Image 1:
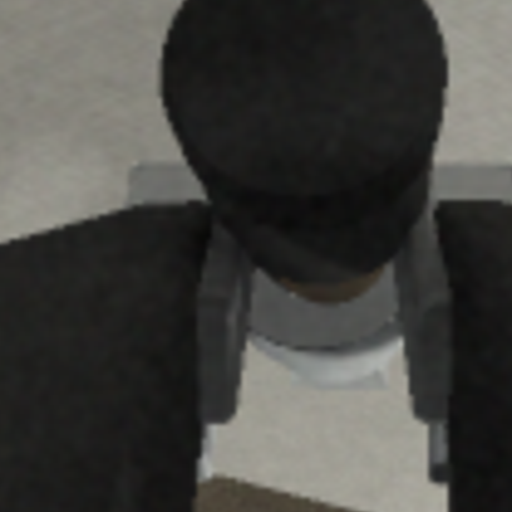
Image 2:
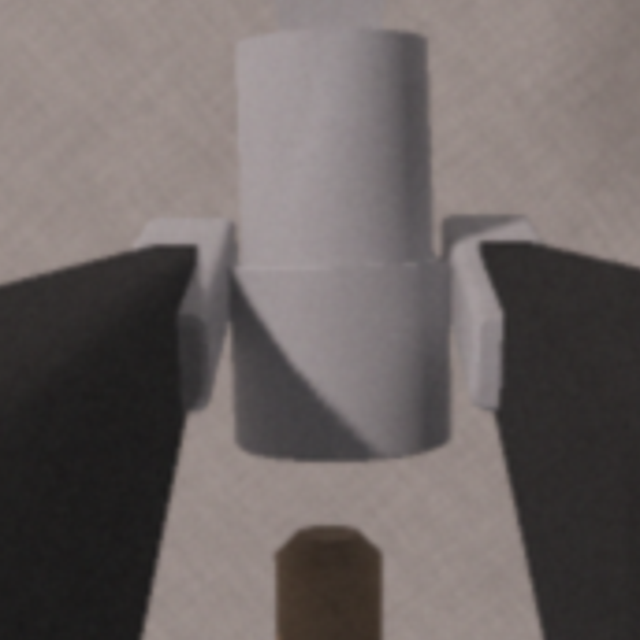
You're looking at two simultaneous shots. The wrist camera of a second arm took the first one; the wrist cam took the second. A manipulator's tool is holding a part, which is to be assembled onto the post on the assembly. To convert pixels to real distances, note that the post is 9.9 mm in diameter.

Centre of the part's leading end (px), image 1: [316, 238]
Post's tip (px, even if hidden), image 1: [330, 249]
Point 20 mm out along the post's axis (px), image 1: [335, 289]
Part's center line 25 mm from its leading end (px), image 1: [328, 286]
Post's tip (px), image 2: [328, 532]
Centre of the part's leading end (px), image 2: [343, 441]
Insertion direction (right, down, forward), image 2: [0.01, 1.00, 0.06]
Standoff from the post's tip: 8 mm
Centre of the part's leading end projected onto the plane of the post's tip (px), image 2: [344, 525]
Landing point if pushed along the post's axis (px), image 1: [312, 219]
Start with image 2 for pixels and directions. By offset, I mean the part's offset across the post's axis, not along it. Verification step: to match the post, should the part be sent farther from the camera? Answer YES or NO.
NO
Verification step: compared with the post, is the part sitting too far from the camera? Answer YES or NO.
YES
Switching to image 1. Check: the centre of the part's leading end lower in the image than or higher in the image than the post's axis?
Higher
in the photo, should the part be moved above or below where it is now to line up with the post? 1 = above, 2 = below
2
